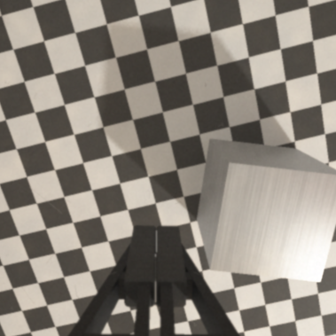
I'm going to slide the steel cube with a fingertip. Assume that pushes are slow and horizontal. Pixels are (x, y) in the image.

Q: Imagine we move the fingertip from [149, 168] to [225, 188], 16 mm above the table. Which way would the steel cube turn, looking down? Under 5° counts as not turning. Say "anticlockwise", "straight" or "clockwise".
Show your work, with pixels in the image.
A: In the image, it goes mostly right.
The center of mass is at [258, 201]. Projected to the push's height, it's at [253, 195].
The push's line passes through the center of mass.
Pushing right, through the center of mass, slides it with almost no turn.
Answer: straight
